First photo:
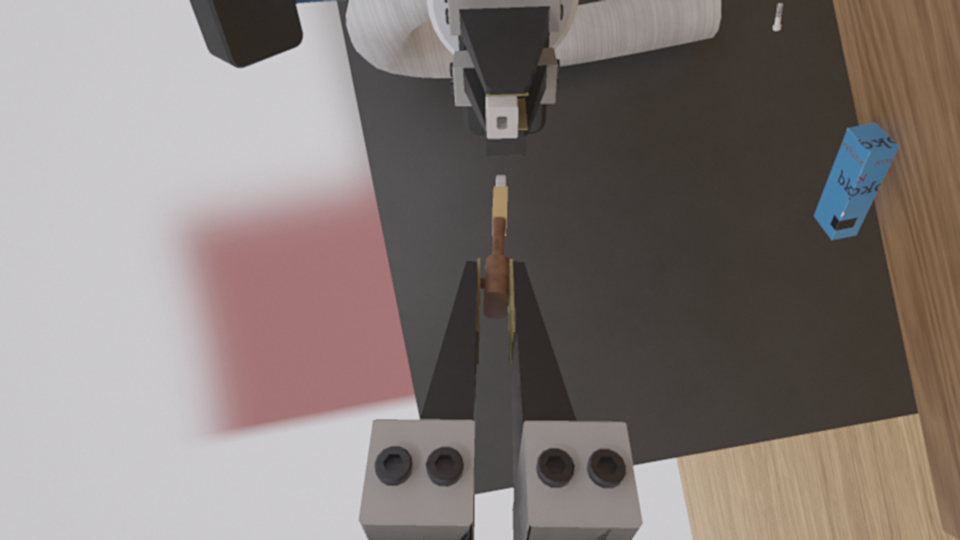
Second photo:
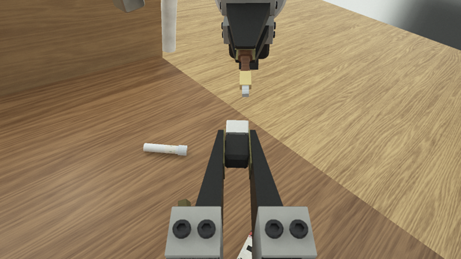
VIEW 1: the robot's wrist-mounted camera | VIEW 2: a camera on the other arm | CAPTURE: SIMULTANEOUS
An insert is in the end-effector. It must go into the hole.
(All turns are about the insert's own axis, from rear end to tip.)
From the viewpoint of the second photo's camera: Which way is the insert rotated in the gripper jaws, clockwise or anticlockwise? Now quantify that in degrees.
0 degrees
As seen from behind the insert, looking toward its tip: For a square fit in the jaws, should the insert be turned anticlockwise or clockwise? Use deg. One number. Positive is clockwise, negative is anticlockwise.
0
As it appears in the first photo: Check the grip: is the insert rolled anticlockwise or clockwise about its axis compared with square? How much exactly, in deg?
0 degrees
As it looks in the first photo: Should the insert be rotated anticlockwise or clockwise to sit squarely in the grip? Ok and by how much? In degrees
0 degrees
